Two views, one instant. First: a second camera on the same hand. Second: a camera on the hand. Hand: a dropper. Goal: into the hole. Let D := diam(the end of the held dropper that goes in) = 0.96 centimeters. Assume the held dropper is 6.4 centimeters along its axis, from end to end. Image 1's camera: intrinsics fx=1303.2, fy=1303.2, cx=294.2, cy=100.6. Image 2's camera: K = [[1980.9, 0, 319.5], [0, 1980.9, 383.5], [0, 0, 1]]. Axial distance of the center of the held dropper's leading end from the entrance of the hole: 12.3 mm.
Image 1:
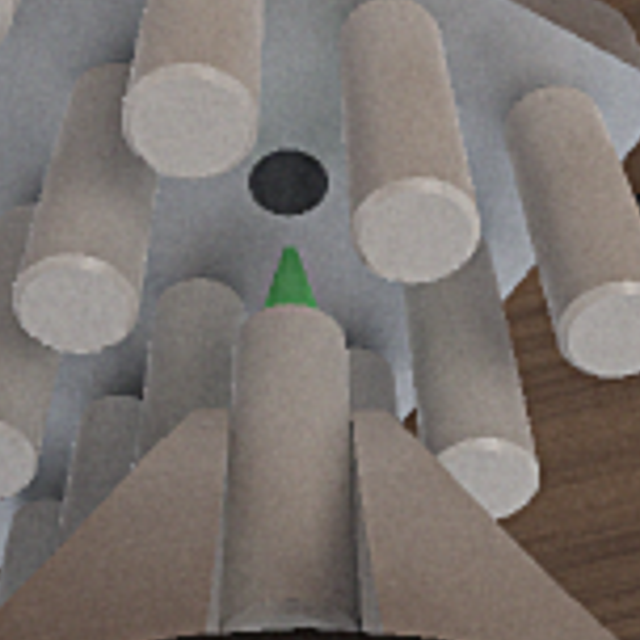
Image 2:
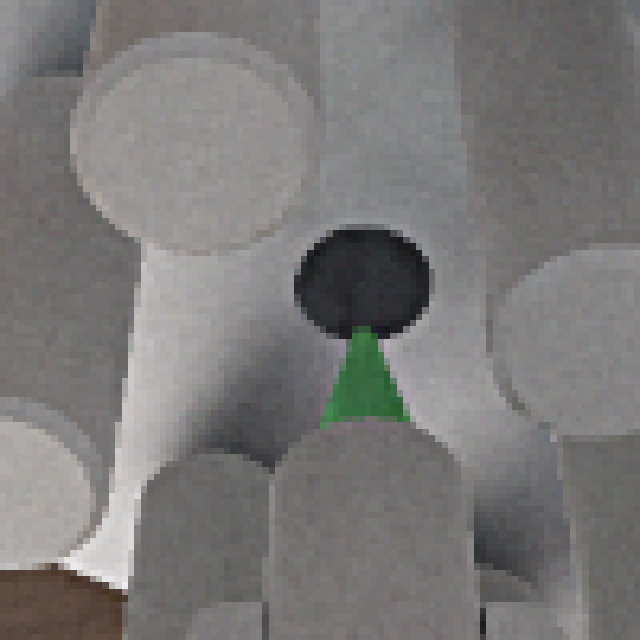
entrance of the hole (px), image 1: [288, 183]
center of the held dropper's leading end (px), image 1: [290, 250]
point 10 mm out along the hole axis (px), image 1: [288, 223]
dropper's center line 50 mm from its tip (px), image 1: [290, 540]
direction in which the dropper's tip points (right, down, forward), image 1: [0.00, -0.51, 0.86]
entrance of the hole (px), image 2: [363, 285]
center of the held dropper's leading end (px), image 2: [363, 338]
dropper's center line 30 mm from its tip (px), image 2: [371, 593]
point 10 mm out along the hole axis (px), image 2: [365, 352]
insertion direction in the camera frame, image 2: [0.00, -0.58, 0.82]
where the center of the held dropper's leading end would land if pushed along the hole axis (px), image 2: [360, 256]
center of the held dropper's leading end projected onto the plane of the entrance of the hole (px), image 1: [290, 199]

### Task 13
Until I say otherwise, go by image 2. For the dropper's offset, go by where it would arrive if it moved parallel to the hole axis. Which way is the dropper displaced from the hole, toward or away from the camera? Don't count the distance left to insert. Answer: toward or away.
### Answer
toward

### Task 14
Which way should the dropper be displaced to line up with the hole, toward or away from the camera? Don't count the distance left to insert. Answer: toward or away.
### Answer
away

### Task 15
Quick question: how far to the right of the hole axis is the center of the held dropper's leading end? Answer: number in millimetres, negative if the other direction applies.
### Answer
-0.2
